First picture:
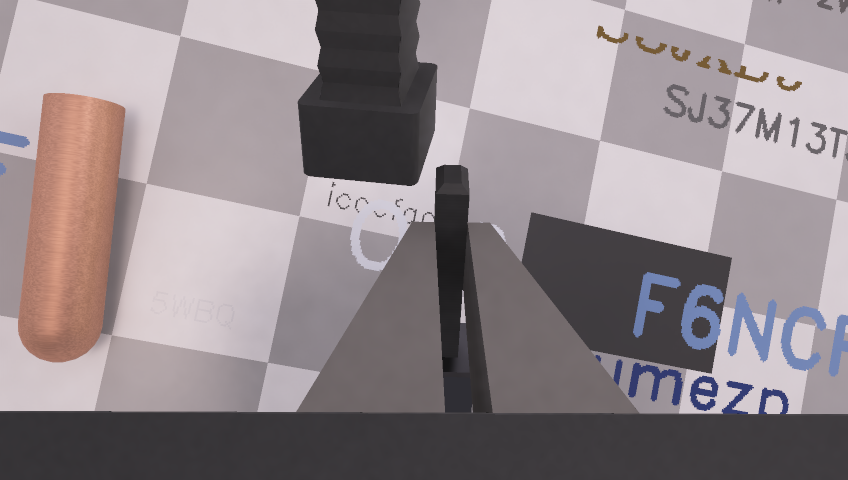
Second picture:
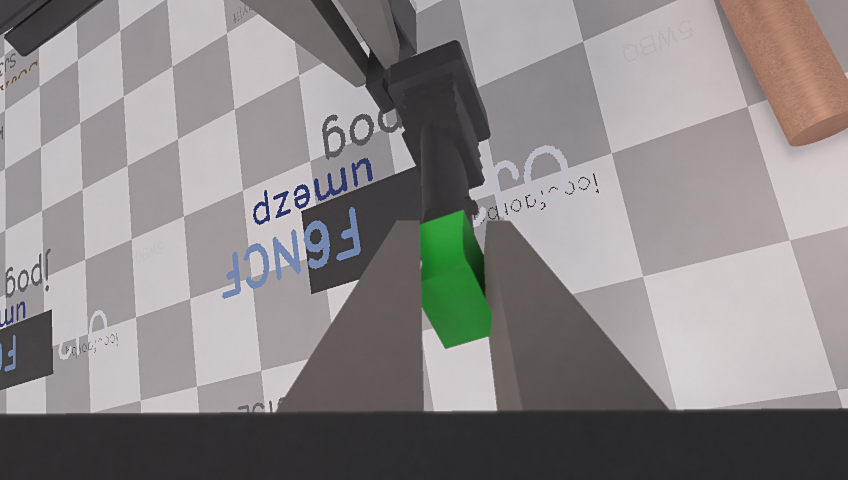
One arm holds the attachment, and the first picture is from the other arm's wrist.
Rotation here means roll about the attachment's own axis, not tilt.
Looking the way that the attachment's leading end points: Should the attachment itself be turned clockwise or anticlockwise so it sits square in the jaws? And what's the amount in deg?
Clockwise, 23°
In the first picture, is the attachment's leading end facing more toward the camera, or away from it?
Away
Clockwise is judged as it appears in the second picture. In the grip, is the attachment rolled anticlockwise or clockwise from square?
Anticlockwise
